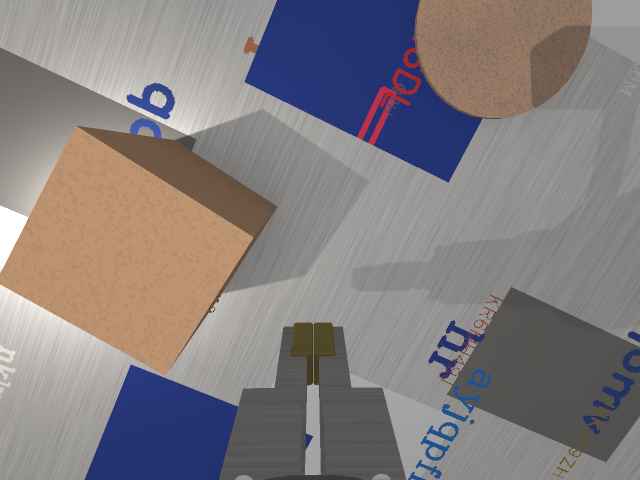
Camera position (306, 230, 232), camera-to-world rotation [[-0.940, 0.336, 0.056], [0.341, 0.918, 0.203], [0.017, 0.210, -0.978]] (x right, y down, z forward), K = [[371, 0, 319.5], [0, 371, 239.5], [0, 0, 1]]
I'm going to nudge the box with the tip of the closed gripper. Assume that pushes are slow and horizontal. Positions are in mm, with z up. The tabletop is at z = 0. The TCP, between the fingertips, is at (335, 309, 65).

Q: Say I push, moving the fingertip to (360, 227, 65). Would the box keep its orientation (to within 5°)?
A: No.

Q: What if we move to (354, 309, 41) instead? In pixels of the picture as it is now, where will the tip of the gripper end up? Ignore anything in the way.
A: (281, 328)

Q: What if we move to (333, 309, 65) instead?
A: (317, 335)
